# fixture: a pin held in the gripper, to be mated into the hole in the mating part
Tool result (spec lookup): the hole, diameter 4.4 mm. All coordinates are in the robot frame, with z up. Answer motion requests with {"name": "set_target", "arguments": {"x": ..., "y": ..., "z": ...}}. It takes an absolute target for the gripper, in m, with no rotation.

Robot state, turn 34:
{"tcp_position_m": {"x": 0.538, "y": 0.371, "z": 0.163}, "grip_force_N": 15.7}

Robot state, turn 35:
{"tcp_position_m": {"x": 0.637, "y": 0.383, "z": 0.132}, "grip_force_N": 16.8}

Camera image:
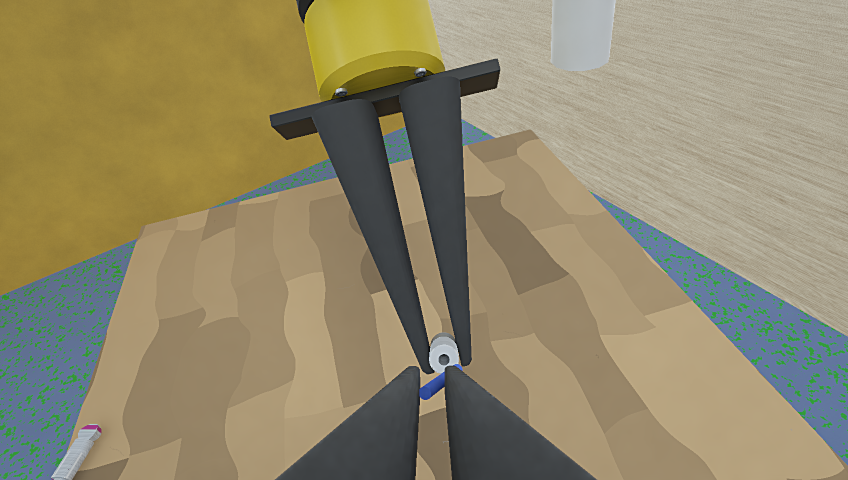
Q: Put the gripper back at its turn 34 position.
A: {"name": "set_target", "arguments": {"x": 0.538, "y": 0.371, "z": 0.163}}
